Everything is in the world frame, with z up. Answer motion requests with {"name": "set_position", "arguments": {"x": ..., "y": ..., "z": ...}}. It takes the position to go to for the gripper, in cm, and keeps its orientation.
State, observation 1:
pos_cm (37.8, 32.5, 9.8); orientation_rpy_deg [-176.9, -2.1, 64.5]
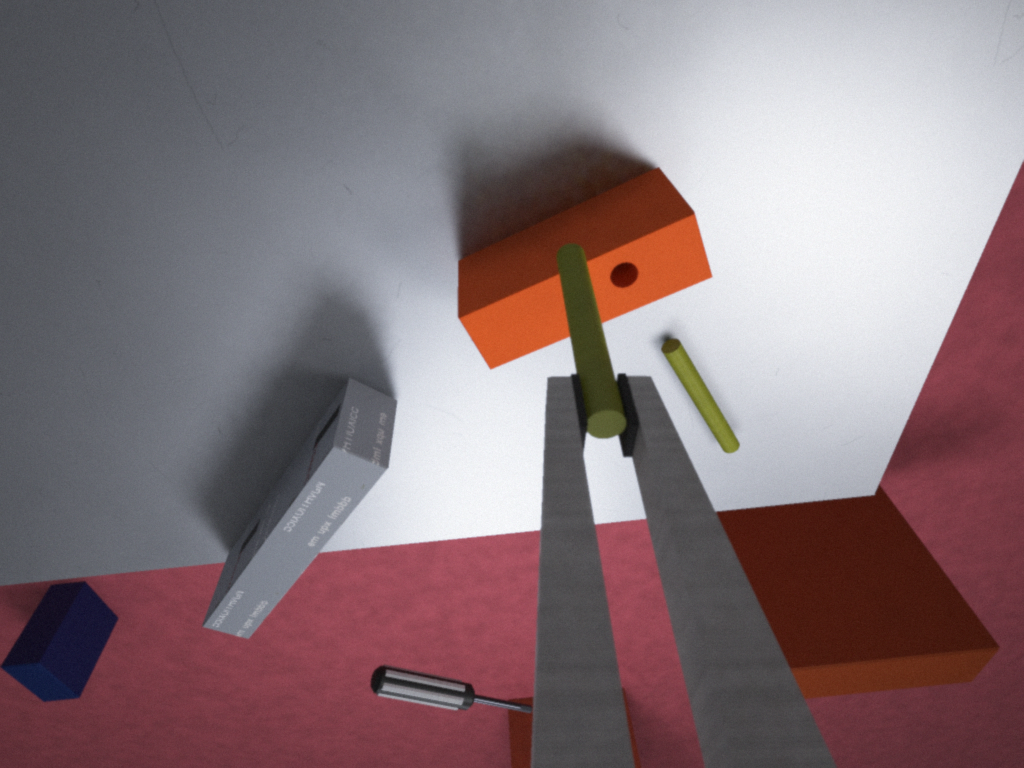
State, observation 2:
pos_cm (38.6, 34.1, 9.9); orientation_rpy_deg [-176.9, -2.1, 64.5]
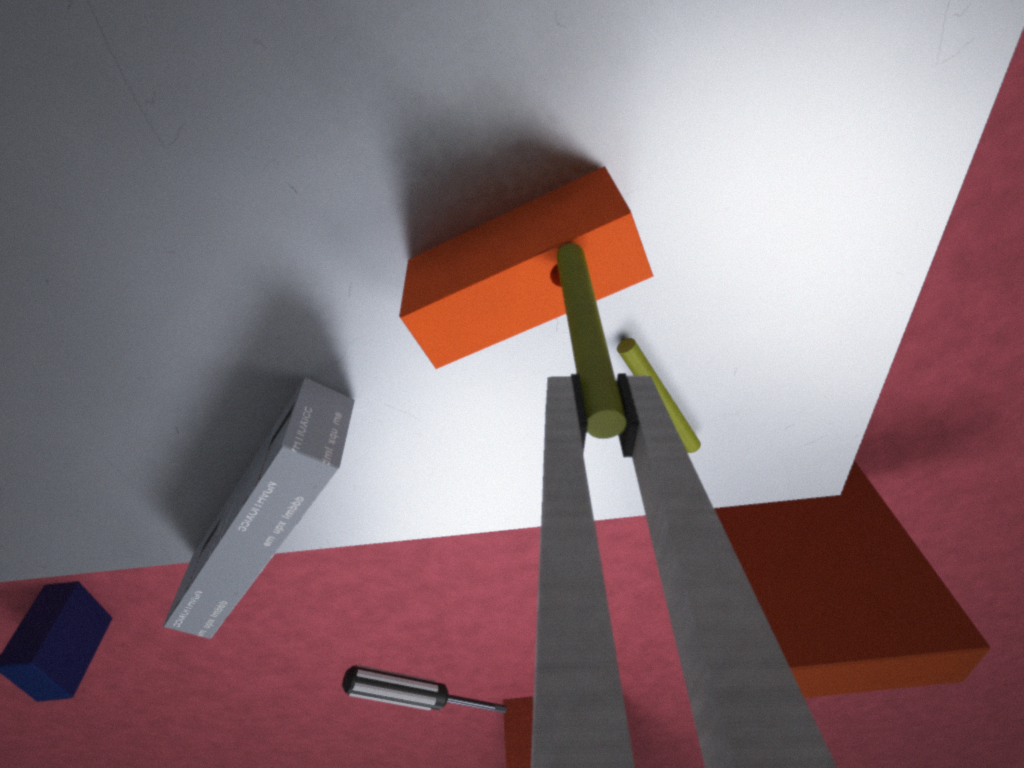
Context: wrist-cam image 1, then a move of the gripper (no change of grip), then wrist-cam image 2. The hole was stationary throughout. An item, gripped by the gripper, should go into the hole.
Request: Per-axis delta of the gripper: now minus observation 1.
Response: (0.8, 1.6, 0.1)
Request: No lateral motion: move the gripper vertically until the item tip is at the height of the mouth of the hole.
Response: {"name": "set_position", "arguments": {"x": 38.6, "y": 34.1, "z": 9.8}}
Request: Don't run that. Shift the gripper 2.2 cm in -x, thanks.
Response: {"name": "set_position", "arguments": {"x": 36.4, "y": 34.1, "z": 9.9}}
